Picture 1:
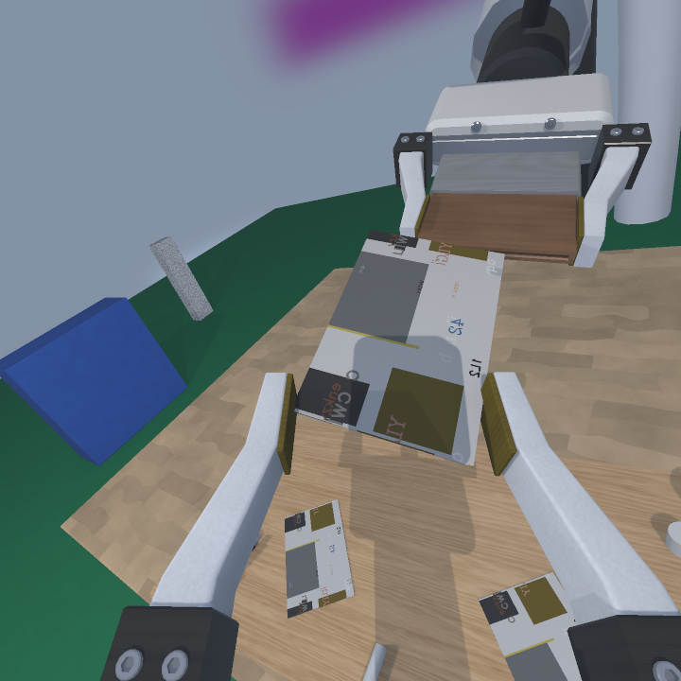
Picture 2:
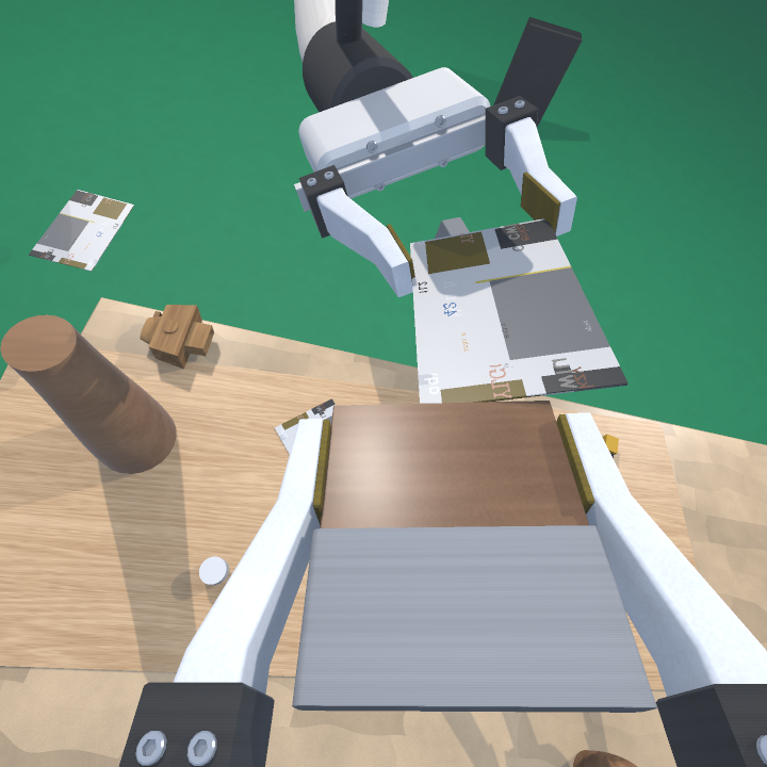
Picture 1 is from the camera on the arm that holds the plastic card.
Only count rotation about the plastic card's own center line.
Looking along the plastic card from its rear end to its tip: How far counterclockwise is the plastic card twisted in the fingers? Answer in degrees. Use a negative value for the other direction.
1
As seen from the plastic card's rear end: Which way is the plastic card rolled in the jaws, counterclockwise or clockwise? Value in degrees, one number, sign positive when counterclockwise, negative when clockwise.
1
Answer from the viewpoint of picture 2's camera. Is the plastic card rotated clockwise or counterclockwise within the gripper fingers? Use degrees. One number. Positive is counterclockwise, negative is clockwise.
-1
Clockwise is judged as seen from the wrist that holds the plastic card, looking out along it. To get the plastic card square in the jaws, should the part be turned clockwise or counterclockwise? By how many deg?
Clockwise, 1°
